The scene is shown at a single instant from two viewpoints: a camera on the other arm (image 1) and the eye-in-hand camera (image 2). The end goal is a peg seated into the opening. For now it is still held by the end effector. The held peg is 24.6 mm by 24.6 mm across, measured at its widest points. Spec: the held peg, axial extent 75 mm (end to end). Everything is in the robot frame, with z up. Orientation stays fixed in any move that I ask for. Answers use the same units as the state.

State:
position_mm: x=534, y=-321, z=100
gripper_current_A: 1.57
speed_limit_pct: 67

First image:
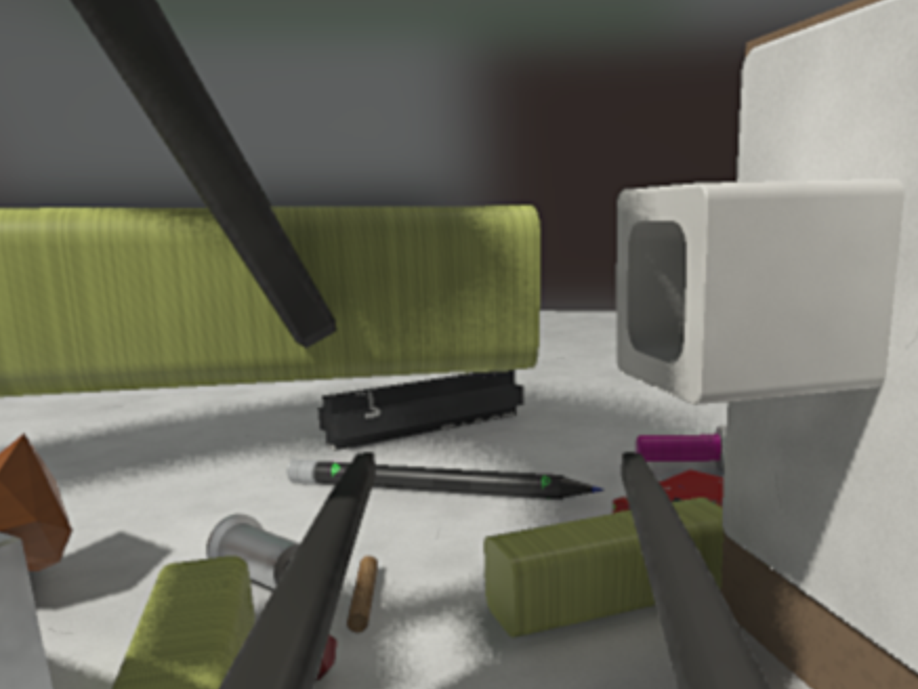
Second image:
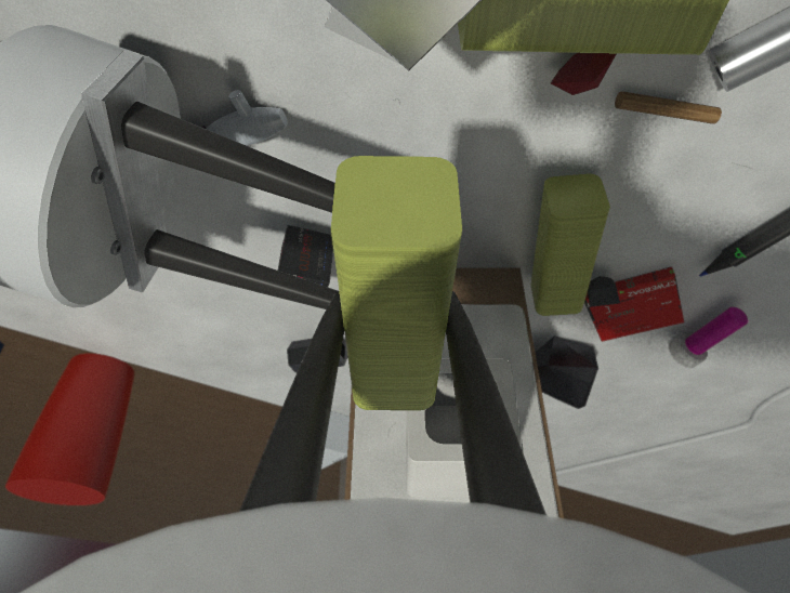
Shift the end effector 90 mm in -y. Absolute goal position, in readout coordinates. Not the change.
x=534, y=-411, z=100
